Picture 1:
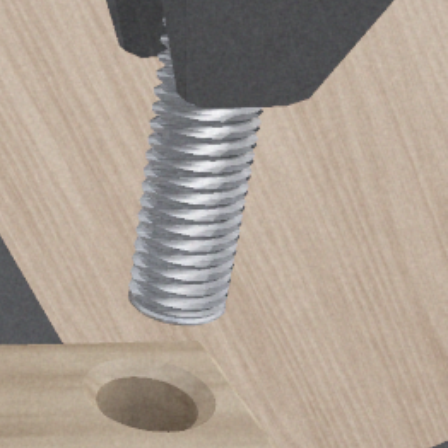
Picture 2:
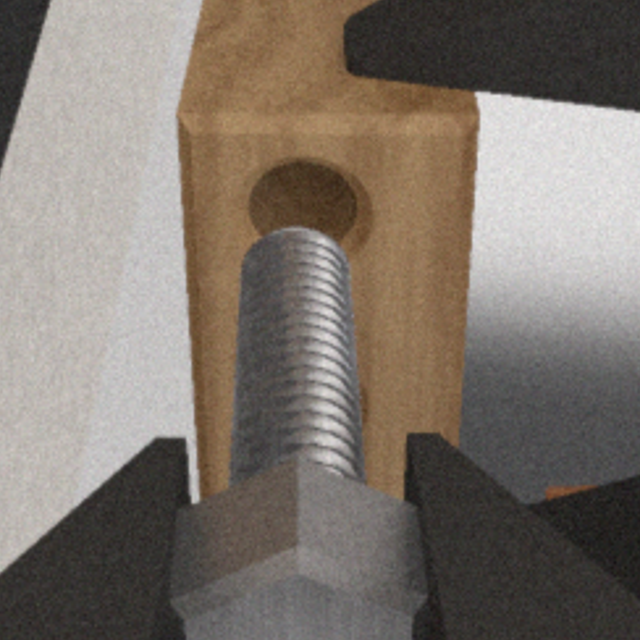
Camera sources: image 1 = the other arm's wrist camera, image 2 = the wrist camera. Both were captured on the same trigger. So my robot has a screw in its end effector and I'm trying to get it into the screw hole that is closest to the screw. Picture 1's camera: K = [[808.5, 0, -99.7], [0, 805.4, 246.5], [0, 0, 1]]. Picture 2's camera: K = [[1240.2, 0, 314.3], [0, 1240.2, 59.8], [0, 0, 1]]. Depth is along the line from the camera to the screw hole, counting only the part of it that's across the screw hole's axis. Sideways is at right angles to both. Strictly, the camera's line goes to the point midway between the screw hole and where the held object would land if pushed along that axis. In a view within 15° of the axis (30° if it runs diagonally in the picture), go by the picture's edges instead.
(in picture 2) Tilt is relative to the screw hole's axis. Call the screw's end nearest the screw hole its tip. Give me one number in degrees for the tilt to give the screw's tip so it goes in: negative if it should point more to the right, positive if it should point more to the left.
-2°
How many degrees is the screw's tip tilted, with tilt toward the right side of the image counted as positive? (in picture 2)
-2°
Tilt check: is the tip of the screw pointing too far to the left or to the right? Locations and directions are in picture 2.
left
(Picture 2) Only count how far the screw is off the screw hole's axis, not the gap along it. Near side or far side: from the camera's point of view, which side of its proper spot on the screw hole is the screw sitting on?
Near side
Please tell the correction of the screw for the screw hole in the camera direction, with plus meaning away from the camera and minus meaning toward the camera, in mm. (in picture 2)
+1.7 mm
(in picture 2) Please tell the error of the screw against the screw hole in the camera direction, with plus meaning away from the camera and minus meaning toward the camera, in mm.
-1.7 mm
